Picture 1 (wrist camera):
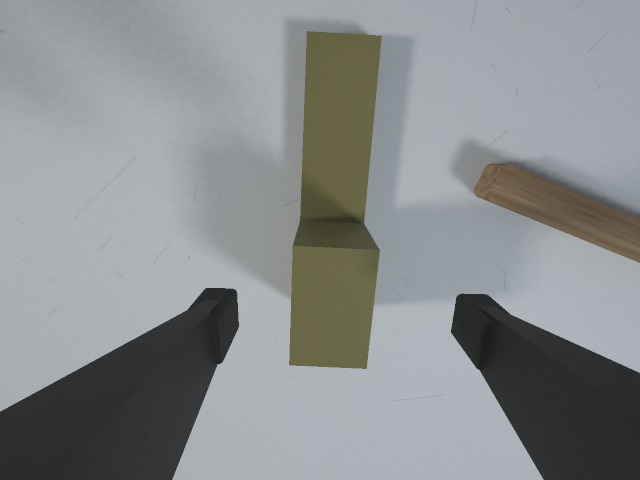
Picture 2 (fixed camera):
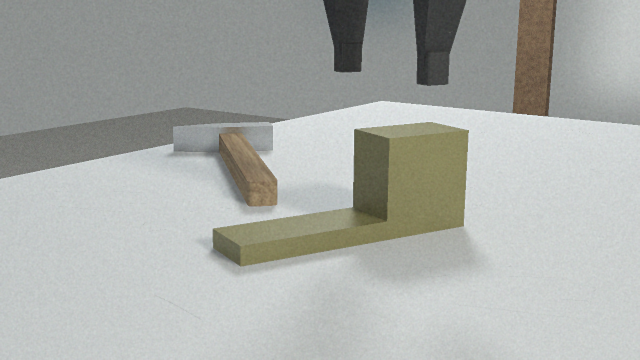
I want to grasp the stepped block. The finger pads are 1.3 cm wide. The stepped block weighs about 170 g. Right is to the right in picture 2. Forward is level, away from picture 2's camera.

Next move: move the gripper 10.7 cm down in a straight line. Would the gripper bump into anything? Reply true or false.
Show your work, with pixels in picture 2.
Path of the gripper's tip: (386, 77) to (382, 245)
Height above the table: 9.6 cm to -1.1 cm
After 9.6 cm, a finger hits the table at (332, 213).
Answer: true
